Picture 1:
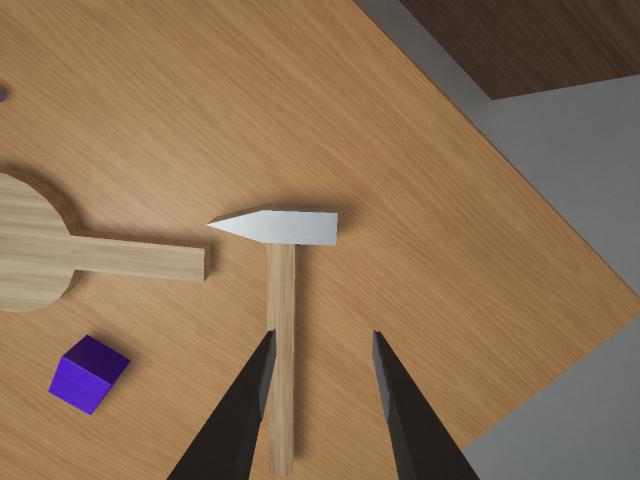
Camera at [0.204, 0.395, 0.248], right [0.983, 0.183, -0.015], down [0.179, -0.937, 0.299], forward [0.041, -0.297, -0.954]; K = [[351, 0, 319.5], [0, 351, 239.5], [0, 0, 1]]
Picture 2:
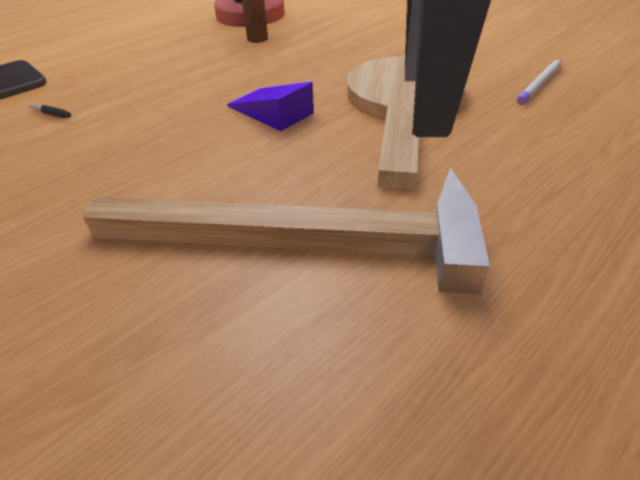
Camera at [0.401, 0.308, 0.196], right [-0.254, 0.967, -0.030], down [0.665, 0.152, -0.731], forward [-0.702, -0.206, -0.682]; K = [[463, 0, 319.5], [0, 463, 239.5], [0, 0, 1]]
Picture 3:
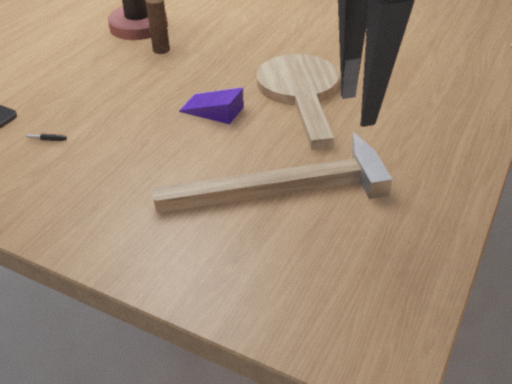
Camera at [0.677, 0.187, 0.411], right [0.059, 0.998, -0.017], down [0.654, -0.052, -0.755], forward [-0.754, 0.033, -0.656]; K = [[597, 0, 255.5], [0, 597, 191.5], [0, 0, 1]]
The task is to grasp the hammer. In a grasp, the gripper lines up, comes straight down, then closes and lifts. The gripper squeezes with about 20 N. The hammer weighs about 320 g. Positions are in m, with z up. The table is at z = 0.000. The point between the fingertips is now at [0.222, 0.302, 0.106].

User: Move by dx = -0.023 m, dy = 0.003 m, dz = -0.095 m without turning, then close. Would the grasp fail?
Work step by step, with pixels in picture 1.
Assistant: Open fingertips: [262, 257] and [325, 257]
Their height above the table: 0.012 m
Way in: clear.
The fingers overlap it by 0.005 m from their tips.
Width at the pads: 0.020 m
Once gripped, the pads press on it head-on.
Weight: about 320 g
Center of mass: [285, 245], 0.009 m horizontally from the middle of where it's gripped
The pads can hold that.
Answer: No
